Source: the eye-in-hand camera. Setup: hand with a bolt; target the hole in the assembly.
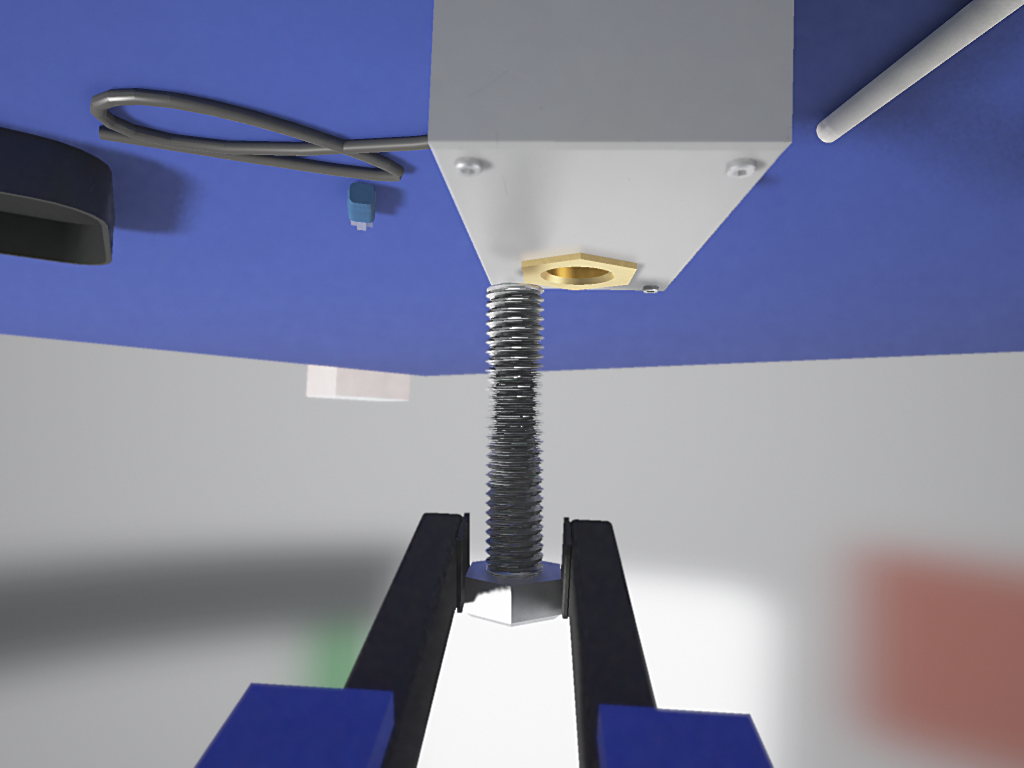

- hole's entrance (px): (577, 276)
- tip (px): (515, 288)
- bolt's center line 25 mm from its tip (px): (514, 380)
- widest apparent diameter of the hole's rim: 63 px
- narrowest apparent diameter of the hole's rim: 15 px
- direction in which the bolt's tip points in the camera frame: [0.00, -1.00, 0.02]
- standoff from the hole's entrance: 4 mm
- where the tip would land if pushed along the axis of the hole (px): (515, 275)
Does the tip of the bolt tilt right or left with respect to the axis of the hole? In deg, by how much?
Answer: 1.9° left
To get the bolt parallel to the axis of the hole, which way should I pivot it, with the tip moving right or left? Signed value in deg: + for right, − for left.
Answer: 1.9
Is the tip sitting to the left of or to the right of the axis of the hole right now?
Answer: left
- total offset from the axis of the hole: 17 mm
